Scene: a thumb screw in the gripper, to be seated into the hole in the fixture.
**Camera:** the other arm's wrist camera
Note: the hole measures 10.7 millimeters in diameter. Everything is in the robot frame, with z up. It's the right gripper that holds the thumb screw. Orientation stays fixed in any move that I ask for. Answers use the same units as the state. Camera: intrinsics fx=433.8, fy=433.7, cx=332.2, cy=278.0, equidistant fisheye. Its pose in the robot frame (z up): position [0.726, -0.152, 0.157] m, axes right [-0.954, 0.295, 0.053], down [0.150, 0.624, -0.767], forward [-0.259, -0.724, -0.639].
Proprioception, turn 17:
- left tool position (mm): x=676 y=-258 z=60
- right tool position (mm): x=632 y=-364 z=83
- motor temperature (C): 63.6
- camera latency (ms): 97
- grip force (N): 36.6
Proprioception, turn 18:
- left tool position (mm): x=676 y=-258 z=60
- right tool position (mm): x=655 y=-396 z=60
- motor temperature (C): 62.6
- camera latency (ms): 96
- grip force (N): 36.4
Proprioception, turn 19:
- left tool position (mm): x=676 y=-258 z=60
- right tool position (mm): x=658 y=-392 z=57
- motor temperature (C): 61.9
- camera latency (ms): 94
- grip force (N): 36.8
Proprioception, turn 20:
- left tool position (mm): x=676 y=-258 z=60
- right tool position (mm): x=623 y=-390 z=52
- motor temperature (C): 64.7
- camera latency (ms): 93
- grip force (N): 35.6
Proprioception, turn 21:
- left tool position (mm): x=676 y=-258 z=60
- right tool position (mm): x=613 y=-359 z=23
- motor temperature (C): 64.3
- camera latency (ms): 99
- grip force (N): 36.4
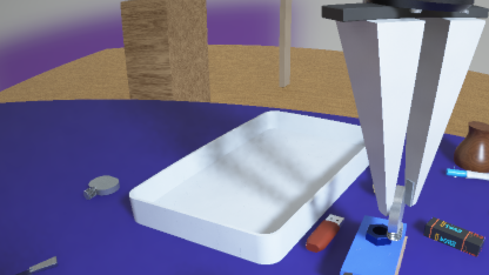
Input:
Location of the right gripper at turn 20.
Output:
x=623 y=-390 z=52

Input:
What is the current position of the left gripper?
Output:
x=676 y=-258 z=60

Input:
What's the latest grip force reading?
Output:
36.4 N
